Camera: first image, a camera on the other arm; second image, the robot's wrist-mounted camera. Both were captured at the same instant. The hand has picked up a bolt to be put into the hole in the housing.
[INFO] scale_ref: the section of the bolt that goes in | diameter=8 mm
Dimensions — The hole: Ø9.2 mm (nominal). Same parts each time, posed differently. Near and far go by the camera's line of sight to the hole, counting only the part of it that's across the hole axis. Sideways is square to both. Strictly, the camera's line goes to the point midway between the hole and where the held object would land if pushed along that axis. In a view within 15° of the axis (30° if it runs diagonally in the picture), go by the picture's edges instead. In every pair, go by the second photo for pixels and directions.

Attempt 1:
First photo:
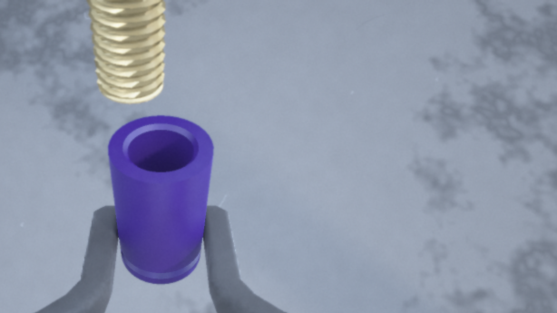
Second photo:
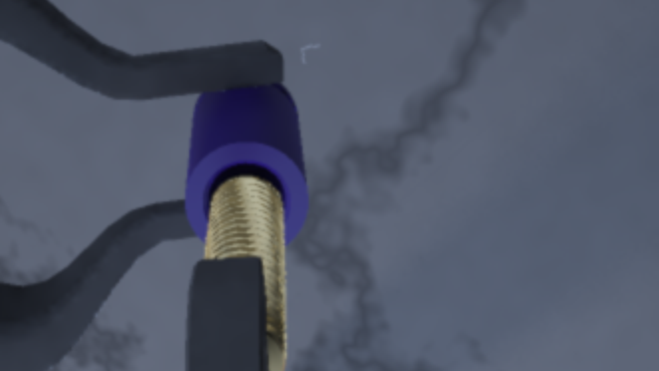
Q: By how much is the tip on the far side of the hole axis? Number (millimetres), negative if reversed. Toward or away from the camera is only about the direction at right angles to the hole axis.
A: -4

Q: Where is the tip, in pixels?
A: (246, 210)

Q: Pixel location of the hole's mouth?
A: (246, 203)

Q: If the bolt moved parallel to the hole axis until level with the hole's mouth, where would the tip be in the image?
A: (246, 174)

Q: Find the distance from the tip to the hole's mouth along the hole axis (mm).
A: 9

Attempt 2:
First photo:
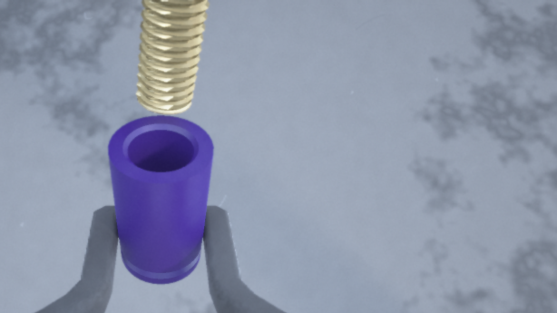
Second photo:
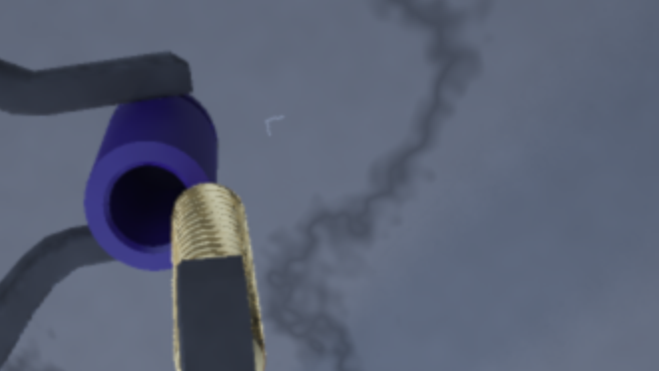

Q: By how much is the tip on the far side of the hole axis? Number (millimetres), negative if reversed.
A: -1

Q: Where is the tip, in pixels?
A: (208, 216)

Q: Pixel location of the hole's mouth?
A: (150, 208)

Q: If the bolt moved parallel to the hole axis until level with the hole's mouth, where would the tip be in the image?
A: (209, 206)

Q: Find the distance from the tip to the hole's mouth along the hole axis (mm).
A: 3

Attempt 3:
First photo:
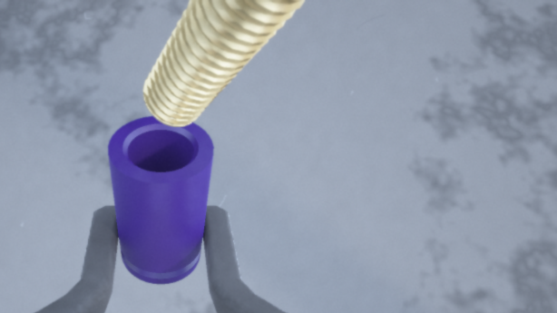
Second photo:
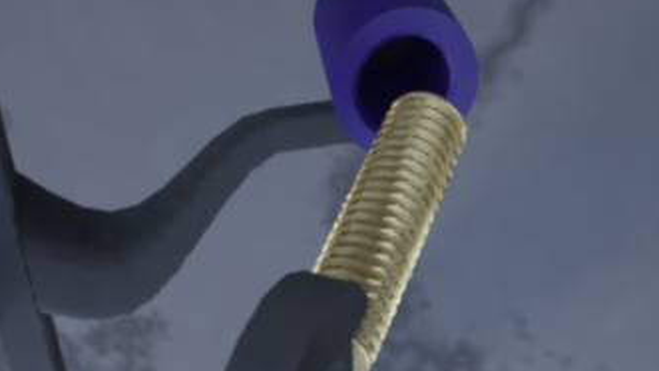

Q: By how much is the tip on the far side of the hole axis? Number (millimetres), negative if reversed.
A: 2

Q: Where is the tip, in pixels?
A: (427, 125)

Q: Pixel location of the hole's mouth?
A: (404, 86)

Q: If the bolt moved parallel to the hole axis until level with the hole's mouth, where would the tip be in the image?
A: (416, 100)

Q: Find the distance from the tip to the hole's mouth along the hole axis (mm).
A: 6

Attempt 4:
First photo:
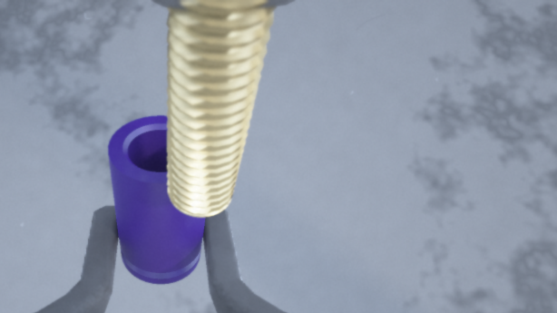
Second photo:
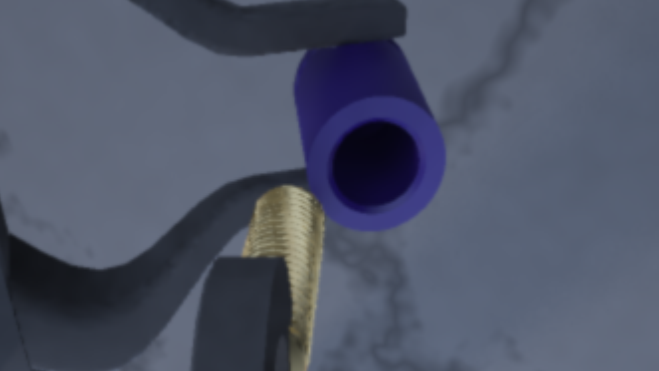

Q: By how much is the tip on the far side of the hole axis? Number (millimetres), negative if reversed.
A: 3

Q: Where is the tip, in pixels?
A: (289, 219)

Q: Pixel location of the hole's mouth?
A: (376, 167)

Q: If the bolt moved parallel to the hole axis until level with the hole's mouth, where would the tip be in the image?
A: (288, 216)

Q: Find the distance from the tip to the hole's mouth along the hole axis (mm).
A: 1

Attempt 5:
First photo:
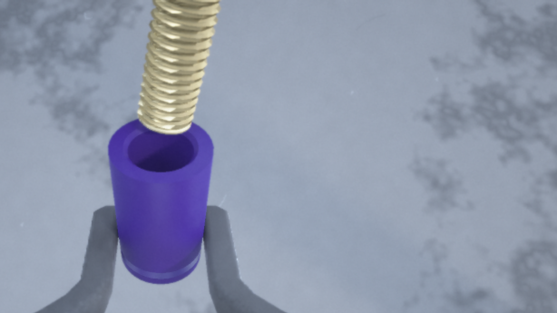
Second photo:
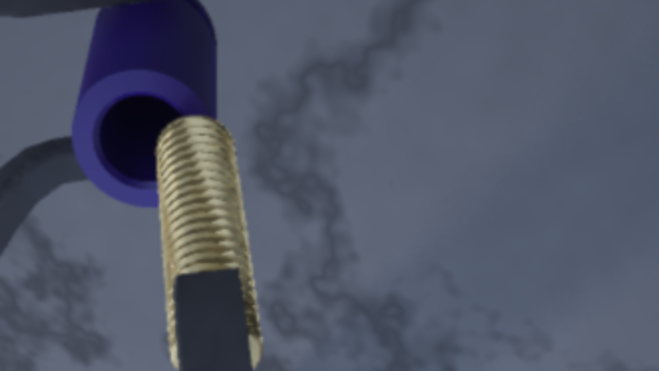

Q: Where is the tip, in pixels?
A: (195, 148)

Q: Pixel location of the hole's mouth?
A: (144, 142)

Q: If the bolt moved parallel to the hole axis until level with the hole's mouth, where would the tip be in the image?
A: (195, 144)

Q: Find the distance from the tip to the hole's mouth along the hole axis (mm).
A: 1

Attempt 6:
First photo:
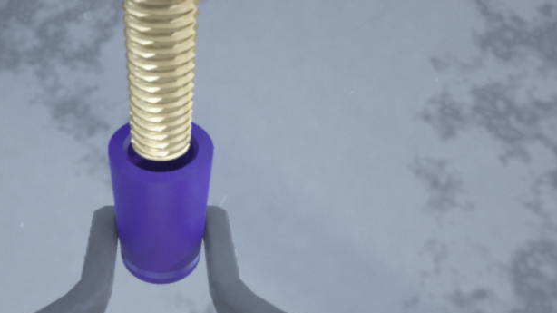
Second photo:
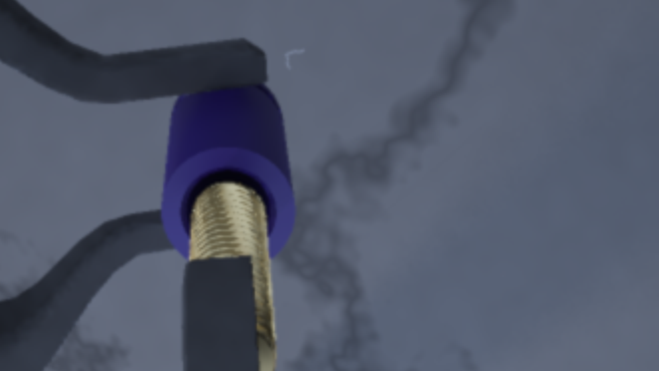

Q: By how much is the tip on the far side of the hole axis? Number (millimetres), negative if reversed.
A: 0

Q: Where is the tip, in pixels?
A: (228, 216)

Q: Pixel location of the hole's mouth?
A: (228, 213)

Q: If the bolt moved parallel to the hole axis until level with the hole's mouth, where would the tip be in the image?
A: (228, 213)

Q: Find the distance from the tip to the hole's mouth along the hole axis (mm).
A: 1
